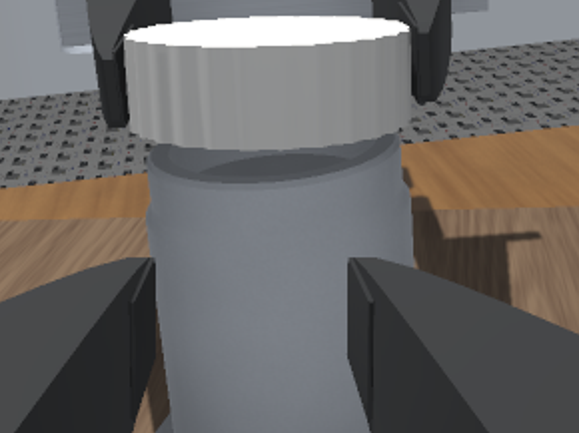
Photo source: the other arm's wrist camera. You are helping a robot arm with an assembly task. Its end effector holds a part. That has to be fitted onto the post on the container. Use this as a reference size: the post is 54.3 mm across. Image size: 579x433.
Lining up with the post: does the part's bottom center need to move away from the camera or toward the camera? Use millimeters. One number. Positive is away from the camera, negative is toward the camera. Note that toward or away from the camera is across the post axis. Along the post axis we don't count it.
0.0
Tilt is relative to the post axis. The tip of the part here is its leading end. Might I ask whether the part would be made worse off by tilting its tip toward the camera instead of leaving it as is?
Yes
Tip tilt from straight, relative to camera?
4° toward the camera.
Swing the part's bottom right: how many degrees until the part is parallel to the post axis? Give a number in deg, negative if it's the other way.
3
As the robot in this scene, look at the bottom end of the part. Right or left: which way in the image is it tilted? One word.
left
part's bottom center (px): [269, 119]
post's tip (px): [272, 142]
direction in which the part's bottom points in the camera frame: [0.03, 0.97, 0.23]
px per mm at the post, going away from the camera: 1.3
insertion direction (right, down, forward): [0.09, 0.95, 0.30]
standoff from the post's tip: 5.1 mm
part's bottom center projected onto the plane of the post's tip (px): [271, 142]
